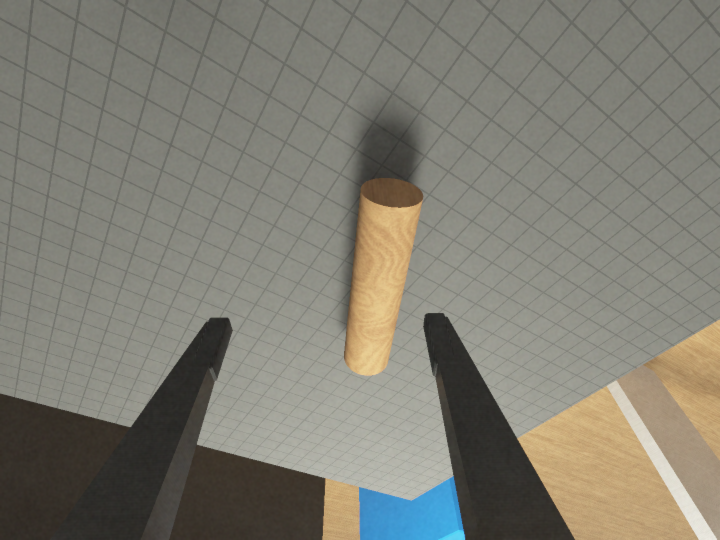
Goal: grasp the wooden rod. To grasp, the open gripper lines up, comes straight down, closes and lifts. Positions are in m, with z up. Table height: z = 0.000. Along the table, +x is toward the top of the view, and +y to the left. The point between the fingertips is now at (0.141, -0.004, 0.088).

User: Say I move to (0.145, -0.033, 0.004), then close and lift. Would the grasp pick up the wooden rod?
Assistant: Yes.
